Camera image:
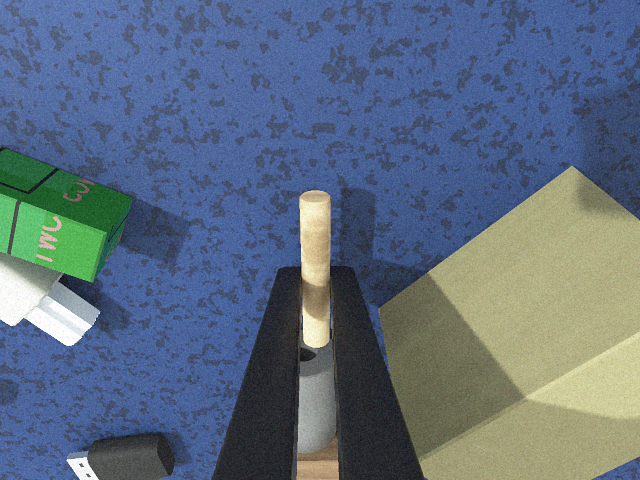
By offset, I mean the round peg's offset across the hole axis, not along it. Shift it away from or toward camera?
Away

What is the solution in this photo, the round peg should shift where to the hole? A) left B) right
A

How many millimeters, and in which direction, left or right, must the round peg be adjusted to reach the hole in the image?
3.7 mm, left
